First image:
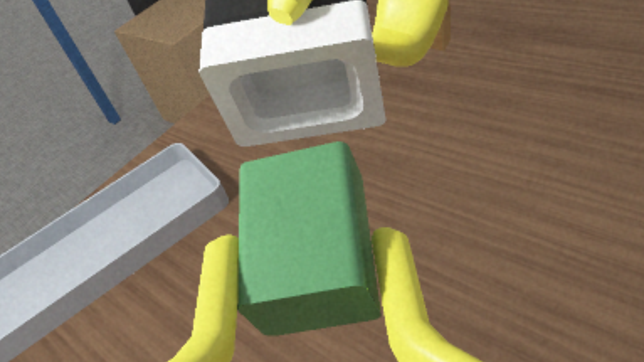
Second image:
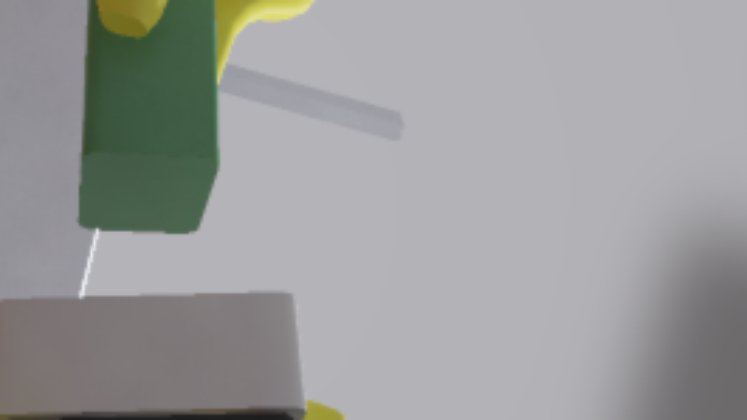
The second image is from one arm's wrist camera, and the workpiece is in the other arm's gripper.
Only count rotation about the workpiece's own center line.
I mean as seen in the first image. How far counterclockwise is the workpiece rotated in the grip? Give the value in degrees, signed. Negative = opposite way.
16
